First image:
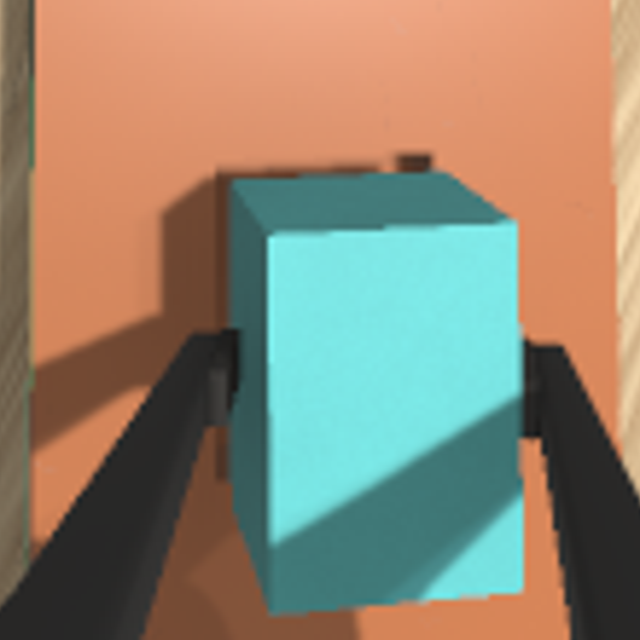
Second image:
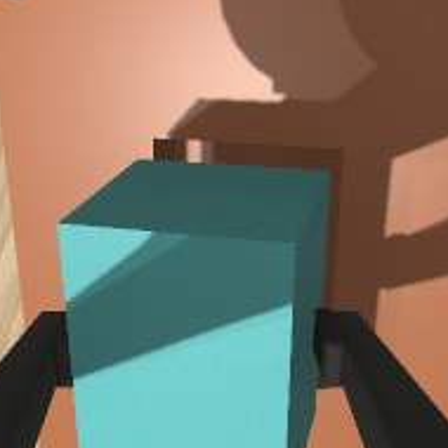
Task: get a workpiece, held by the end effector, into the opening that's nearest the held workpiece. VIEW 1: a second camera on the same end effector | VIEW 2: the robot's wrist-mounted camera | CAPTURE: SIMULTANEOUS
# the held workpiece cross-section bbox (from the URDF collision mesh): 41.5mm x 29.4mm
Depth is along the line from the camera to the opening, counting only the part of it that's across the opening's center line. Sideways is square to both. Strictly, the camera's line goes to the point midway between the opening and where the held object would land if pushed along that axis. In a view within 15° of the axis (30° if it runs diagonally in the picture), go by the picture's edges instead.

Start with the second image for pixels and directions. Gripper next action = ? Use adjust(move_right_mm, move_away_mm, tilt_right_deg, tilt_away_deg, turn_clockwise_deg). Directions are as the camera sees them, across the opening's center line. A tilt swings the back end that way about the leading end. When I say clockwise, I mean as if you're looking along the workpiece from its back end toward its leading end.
adjust(0.0, -0.1, 0, 0, 0)
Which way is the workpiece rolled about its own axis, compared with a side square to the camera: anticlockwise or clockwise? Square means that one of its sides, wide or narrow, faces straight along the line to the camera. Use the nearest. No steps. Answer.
anticlockwise
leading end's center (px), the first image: (340, 334)
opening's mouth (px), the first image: (326, 313)
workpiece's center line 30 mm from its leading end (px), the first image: (396, 414)
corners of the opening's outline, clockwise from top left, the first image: (215, 161), (432, 152), (436, 464), (215, 481)
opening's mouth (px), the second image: (243, 269)
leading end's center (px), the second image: (230, 292)
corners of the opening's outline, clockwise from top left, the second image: (152, 138), (343, 148), (326, 389), (161, 369)
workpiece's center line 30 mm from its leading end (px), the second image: (176, 384)
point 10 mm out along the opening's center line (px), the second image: (230, 292)
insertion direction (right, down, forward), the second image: [0.26, -0.45, 0.85]
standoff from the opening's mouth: 9.6 mm
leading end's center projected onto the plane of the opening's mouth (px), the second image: (243, 270)
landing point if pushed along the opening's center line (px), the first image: (326, 312)
